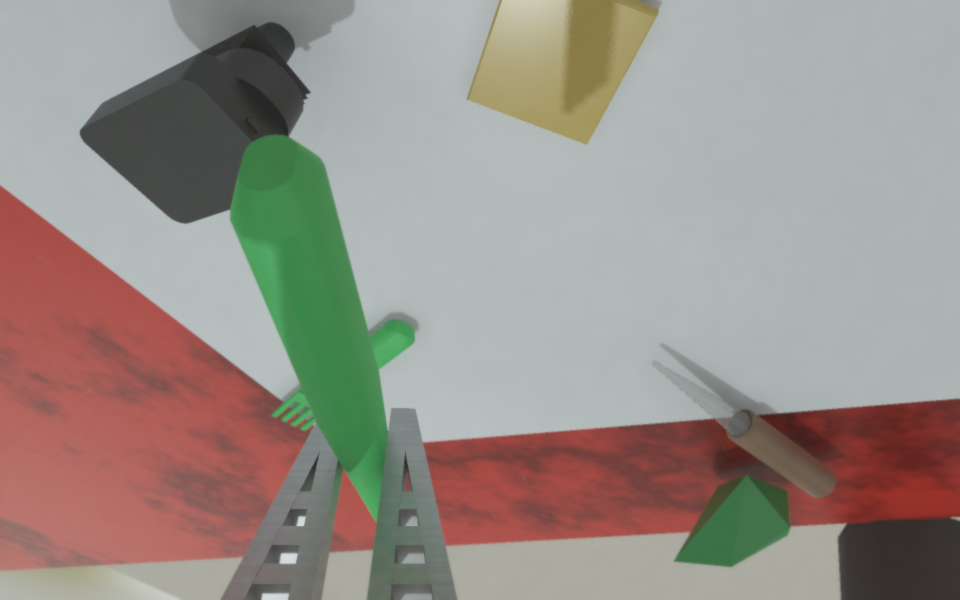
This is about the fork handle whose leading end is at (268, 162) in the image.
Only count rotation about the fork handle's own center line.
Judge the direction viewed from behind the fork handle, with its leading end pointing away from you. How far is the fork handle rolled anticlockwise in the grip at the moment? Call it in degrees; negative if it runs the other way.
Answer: 0
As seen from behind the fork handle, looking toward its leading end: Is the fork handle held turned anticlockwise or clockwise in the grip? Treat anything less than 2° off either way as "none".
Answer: none
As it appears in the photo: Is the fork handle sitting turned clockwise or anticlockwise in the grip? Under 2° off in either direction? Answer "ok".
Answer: ok
